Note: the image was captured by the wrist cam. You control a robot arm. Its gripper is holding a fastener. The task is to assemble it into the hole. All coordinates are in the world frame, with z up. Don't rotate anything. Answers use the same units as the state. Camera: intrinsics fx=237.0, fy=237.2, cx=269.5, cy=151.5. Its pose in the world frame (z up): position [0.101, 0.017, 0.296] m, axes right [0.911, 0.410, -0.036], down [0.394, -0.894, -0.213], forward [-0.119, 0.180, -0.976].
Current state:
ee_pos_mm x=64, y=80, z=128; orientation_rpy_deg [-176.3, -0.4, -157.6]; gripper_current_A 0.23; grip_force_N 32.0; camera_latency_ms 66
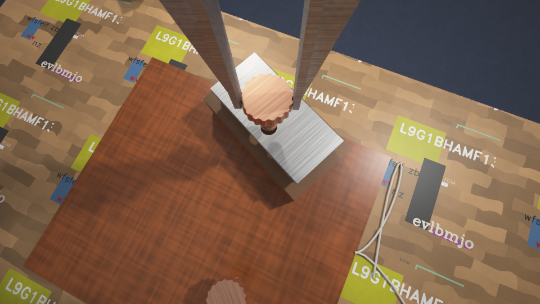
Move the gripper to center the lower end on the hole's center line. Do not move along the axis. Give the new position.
x=62, y=82, z=128

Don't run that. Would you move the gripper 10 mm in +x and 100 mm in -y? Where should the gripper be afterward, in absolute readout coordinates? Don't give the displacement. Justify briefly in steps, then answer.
Now at x=64, y=80, z=128
Move by x=10, y=-100, z=0
x: 64 + 10 = 74
y: 80 - 100 = -20
z: 128 + 0 = 128
Final answer: x=74, y=-20, z=128
